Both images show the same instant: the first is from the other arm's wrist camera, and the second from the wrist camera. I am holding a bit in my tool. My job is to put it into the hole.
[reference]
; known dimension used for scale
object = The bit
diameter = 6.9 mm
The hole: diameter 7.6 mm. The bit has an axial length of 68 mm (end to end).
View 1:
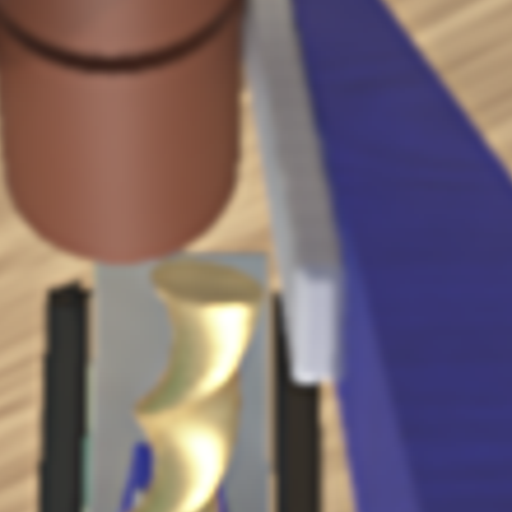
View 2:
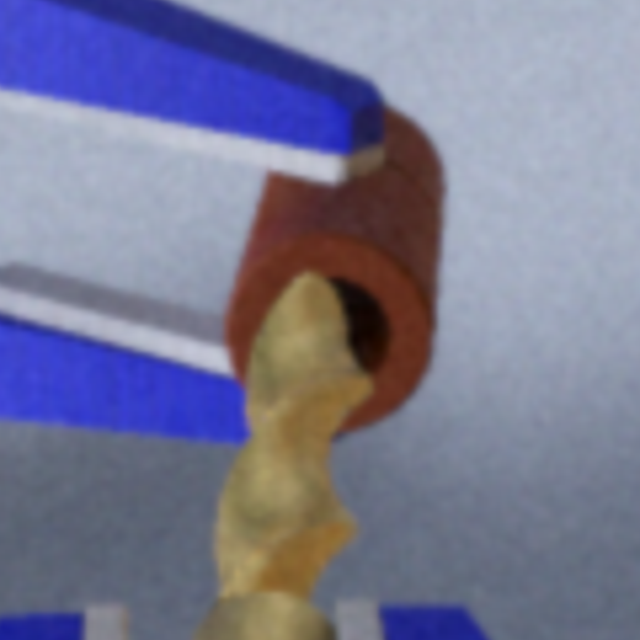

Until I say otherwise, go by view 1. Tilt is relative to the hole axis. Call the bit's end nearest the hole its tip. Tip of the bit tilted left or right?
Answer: Right
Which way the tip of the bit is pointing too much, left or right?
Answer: It points too much to the right.
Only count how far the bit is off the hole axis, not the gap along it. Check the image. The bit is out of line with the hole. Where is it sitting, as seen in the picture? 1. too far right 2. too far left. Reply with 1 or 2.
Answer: 1
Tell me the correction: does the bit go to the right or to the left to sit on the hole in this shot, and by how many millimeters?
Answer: To the left, 5 millimeters
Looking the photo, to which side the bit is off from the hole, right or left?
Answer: Right
